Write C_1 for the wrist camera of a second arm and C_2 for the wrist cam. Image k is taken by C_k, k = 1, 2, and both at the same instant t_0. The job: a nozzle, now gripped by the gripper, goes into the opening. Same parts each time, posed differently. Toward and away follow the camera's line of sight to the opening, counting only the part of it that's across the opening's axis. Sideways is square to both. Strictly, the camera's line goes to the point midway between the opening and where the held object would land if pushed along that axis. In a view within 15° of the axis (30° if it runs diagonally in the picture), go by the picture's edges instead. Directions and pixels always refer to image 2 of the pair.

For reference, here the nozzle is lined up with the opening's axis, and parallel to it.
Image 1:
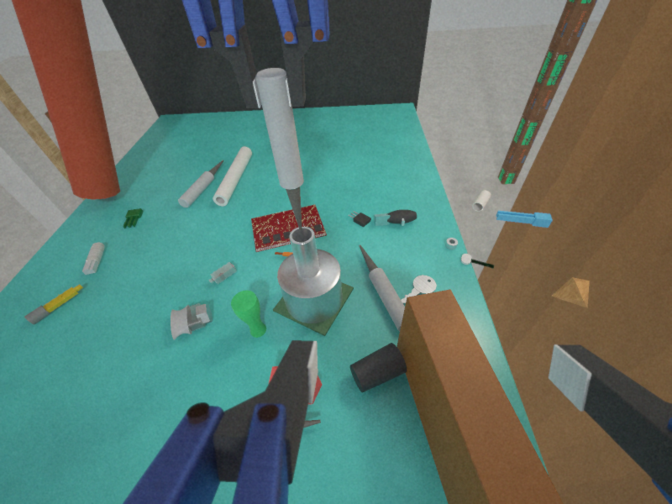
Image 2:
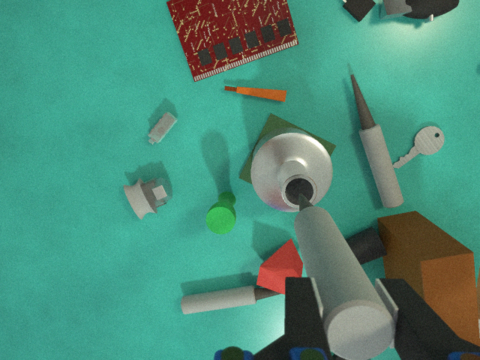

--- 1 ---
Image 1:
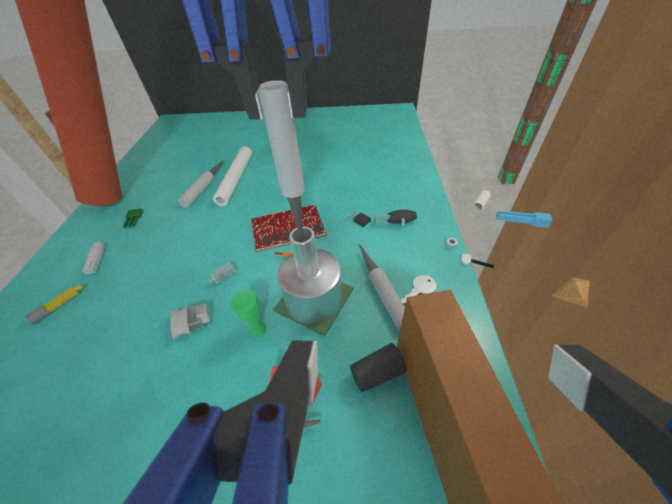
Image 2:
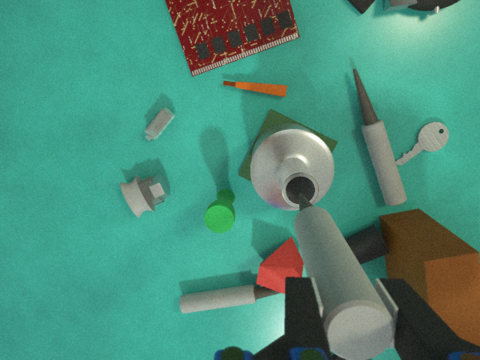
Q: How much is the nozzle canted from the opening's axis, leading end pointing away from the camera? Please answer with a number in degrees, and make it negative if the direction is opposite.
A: 1

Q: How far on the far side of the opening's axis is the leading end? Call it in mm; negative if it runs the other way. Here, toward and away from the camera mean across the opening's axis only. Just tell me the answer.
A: 2.5

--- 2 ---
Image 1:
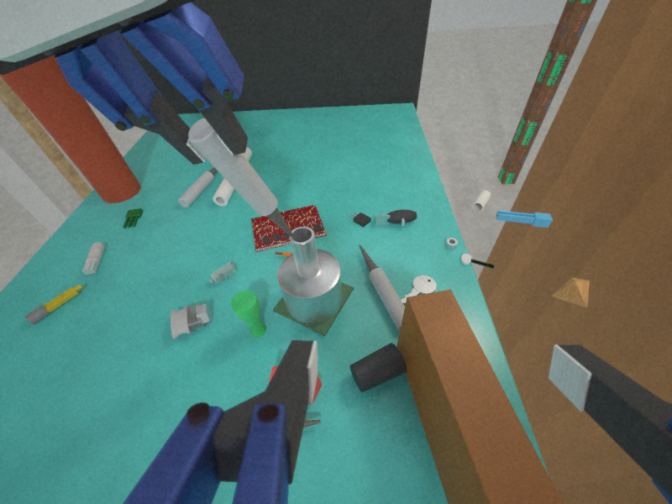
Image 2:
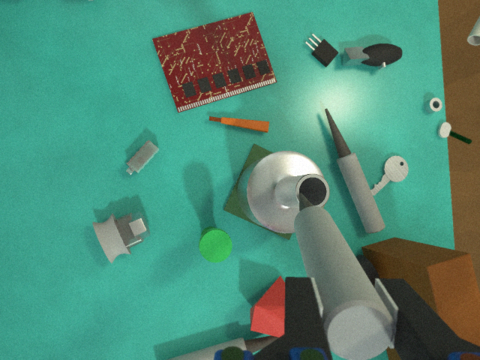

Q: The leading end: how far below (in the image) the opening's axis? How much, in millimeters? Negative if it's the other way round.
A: 2.2

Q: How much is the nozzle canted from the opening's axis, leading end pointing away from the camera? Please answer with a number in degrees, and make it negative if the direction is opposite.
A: 12

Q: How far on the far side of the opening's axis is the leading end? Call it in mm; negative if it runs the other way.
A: -7.8

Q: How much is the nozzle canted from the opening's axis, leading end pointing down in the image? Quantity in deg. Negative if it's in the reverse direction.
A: -16
